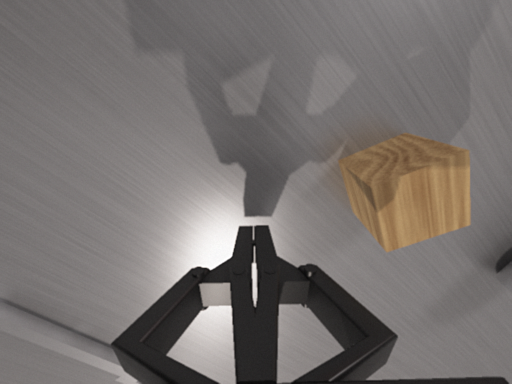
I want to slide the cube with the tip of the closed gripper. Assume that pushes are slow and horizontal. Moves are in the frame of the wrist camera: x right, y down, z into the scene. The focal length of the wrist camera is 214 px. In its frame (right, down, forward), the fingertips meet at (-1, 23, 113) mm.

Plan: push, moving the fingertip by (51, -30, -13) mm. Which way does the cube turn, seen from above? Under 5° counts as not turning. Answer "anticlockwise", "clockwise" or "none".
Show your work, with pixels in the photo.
The push goes from (253, 234) to (362, 176).
In the photo, it goes mostly right.
The center of mass is at (396, 188). Projected to the push's height, it's at (388, 183).
The push's line passes above the center of mass.
Pushing right, above the center of mass, turns it clockwise.
Answer: clockwise

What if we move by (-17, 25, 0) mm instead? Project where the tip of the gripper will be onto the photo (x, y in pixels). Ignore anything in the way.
(222, 281)

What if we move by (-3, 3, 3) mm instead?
(248, 239)

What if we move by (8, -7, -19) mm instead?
(271, 228)

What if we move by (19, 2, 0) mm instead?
(290, 239)
